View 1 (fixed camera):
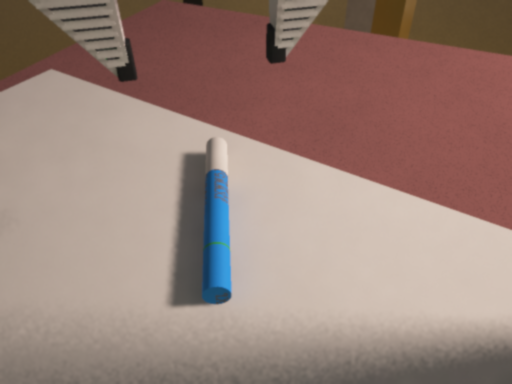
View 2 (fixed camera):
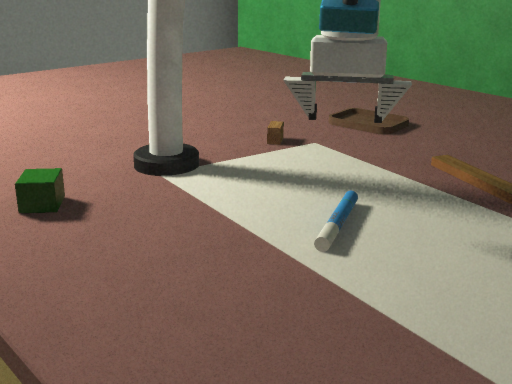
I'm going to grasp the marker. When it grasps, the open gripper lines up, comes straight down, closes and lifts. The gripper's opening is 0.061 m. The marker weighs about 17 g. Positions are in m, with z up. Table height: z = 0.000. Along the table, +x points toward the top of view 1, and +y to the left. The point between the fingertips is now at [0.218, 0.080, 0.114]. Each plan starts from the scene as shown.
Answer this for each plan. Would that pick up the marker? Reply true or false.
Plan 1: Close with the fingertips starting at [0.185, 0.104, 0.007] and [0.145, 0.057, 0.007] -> false
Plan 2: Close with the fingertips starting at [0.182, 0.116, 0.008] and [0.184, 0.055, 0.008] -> true
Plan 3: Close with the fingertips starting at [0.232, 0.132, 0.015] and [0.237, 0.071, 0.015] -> false
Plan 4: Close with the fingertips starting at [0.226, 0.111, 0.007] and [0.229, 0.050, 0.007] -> true
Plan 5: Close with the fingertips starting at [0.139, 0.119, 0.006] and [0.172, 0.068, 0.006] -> false
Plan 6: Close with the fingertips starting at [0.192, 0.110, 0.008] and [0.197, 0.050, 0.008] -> true
